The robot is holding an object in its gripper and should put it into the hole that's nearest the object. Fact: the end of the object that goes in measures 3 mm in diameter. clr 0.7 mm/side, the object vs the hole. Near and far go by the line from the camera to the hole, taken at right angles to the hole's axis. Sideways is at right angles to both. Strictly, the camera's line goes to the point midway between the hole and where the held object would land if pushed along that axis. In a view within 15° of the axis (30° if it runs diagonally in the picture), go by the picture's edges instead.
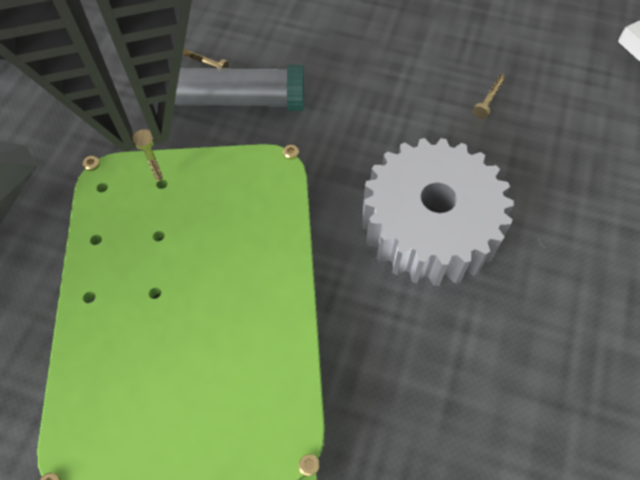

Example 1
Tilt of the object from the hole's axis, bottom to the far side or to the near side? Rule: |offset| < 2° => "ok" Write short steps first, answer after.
If it were straight, the object would be seen about 37° from end-on
It's seen about 37° from end-on
Its back end leans 37 - 37 = 0°
Answer: ok
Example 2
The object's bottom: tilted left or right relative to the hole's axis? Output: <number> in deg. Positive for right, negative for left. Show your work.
Bottom at [159, 177]
20 mm back along its center line: [145, 144]
If it were straight, that would be at [145, 144]
The difference has a component of 0.1 px right
At about 2.95 px/mm, that's 0.1 / 2.95 = 0.0 mm
Its back end leans asin(0.0 / 20) = 0° that way
Answer: 0
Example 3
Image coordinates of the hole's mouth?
[161, 184]
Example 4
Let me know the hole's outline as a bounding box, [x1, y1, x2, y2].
[156, 179, 167, 189]
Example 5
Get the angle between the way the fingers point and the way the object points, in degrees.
0°
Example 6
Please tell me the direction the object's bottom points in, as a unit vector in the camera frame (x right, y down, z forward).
[0.00, 0.47, 0.88]
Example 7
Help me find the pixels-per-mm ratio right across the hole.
2.7
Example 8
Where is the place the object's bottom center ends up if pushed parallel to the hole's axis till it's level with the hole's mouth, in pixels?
[161, 184]
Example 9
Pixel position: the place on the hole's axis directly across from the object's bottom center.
[159, 177]
